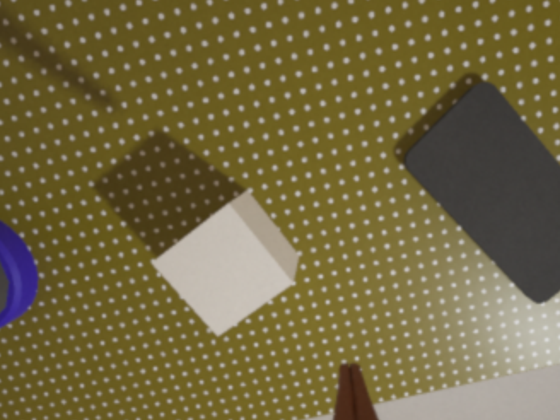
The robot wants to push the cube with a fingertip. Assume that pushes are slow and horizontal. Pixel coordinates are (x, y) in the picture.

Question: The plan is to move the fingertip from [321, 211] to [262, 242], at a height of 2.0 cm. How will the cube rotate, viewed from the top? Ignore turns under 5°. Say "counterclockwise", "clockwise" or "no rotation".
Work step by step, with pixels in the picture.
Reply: In the picture, it goes mostly left.
The center of mass is at [233, 259]. Projected to the push's height, it's at [236, 255].
The push's line passes through the center of mass.
Pushing left, through the center of mass, slides it with almost no turn.
Answer: no rotation
